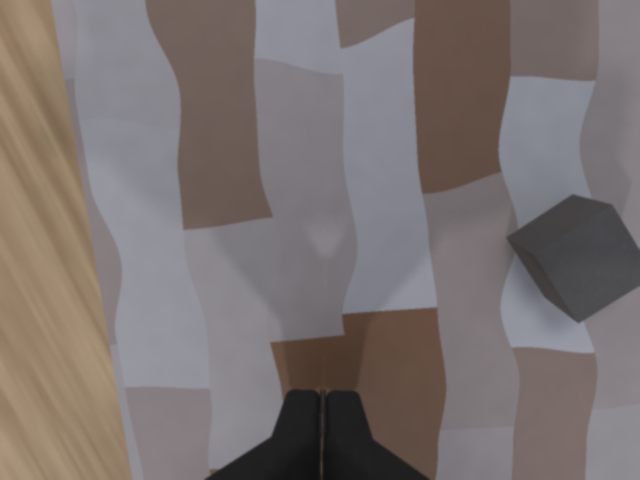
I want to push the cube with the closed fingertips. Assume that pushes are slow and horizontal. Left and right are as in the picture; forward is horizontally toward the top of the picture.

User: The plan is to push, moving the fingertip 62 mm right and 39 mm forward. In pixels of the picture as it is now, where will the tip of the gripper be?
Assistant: (580, 280)

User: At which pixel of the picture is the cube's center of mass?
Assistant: (575, 255)

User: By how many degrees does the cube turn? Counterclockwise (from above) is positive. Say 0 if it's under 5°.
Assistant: 30
